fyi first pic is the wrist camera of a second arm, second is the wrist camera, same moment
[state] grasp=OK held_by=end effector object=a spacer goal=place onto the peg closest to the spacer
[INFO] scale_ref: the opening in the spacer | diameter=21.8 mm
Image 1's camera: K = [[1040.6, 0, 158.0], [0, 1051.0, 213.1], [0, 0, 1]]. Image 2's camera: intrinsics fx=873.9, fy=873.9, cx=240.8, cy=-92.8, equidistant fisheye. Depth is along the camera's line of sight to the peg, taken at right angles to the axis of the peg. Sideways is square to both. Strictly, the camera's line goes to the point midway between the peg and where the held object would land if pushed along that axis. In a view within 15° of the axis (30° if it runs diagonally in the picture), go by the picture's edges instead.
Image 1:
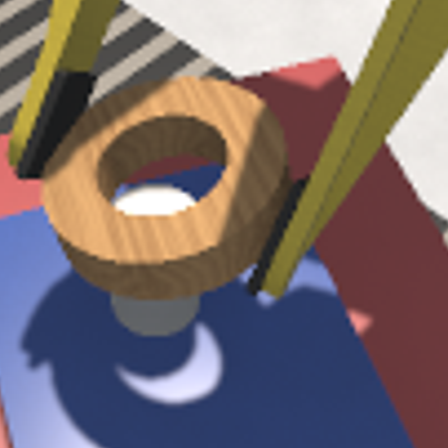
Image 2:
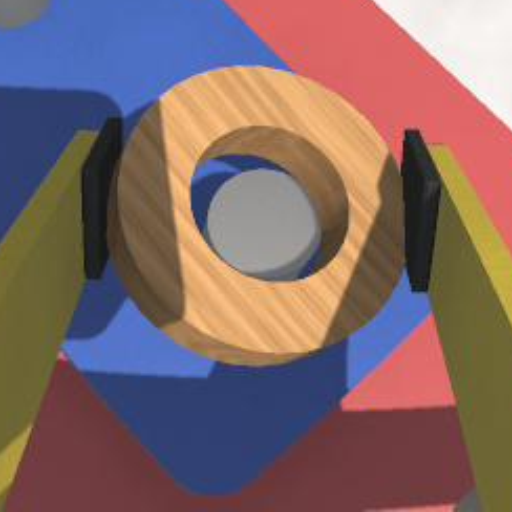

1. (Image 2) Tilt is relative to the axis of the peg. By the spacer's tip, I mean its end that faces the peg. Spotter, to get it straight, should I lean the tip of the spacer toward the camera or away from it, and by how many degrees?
Away from the camera, 6.1°
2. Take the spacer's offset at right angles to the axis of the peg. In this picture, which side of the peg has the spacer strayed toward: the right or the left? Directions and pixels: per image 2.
It has strayed toward the left.
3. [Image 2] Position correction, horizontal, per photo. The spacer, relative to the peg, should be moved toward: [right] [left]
Right
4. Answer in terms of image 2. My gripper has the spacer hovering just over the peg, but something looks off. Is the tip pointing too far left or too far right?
Too far left.
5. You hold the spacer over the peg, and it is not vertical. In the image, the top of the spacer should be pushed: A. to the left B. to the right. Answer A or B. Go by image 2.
A
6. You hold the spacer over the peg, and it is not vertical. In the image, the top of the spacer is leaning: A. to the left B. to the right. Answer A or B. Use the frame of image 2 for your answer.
B
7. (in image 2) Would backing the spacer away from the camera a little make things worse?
No
